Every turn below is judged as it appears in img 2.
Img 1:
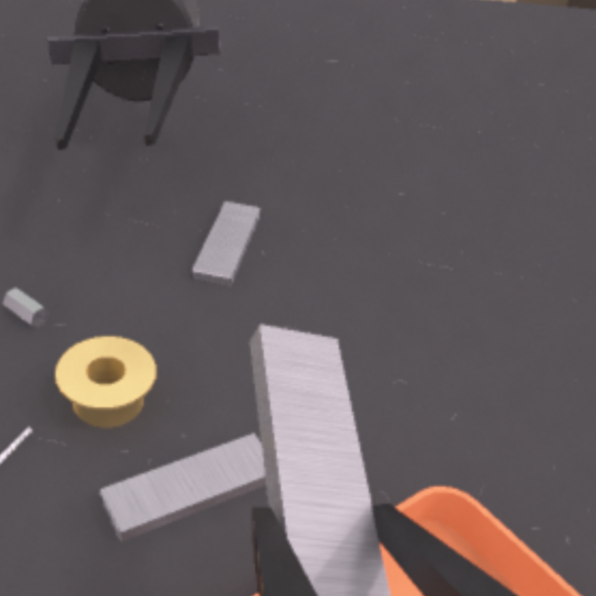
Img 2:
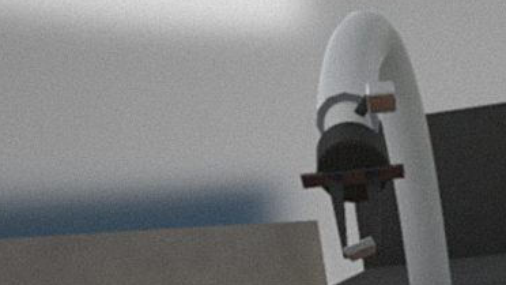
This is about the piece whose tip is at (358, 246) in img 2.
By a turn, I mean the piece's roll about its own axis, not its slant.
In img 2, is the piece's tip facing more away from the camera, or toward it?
Toward
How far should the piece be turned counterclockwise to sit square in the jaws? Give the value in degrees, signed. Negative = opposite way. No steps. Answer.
-16
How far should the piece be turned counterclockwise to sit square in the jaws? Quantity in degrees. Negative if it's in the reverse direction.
-16
